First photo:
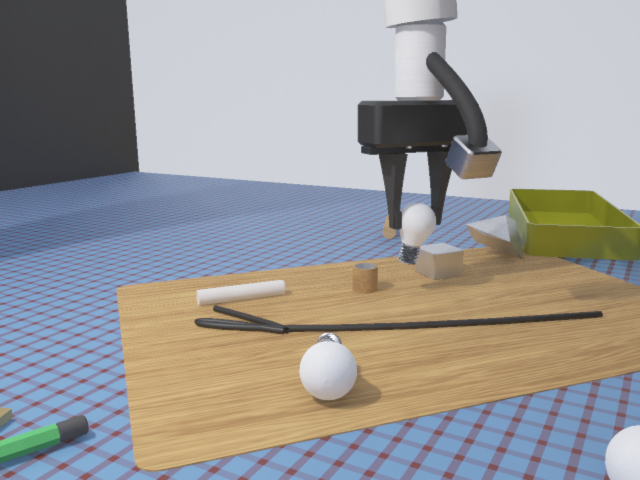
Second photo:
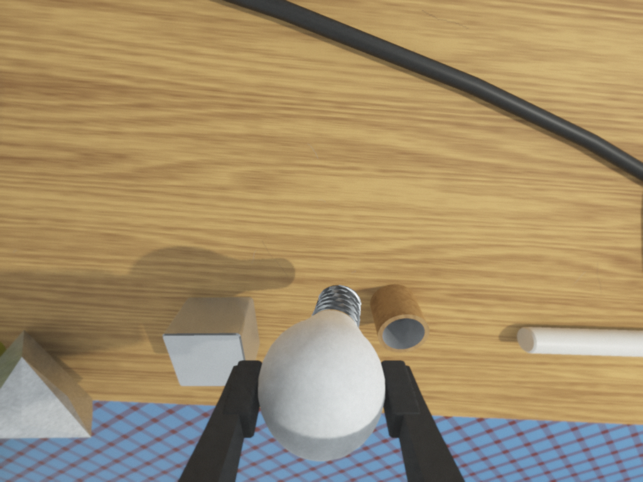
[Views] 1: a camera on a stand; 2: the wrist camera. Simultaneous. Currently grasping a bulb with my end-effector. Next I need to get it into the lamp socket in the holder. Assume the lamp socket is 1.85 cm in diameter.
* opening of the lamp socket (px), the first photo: (365, 266)
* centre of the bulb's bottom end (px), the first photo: (406, 262)
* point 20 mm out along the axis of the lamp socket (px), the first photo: (365, 244)
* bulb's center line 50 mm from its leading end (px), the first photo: (420, 206)
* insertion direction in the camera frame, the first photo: [0.01, 0.97, 0.23]
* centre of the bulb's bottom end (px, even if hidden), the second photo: (339, 302)
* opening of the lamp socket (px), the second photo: (403, 334)
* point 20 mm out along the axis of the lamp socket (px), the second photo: (417, 374)
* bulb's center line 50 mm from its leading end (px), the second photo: (310, 430)
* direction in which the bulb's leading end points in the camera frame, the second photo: [0.19, -0.37, 0.91]
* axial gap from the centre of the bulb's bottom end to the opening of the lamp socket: 5.5 mm
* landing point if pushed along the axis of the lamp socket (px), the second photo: (338, 293)
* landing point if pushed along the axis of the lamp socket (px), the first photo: (406, 268)
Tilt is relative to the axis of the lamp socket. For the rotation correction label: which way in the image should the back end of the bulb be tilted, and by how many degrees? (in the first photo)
Left, 12°
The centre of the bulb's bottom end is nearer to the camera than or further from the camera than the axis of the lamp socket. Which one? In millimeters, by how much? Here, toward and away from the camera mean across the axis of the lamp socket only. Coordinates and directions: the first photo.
nearer, 4.6 mm
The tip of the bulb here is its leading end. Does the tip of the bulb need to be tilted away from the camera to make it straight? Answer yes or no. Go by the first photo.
yes
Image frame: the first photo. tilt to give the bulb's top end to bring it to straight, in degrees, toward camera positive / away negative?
+2°
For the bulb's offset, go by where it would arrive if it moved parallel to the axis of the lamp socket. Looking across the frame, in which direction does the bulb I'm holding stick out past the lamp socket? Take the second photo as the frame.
To the left.
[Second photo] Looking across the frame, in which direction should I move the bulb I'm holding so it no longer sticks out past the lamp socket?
To the right.
